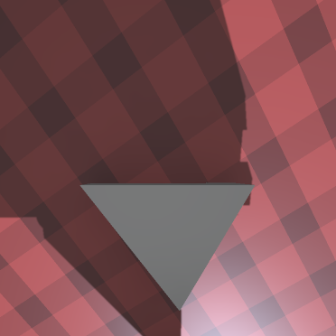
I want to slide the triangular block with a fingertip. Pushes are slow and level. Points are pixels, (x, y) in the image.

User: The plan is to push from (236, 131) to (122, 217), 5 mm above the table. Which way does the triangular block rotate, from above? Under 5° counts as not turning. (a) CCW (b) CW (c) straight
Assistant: a

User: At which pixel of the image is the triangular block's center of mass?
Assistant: (169, 225)
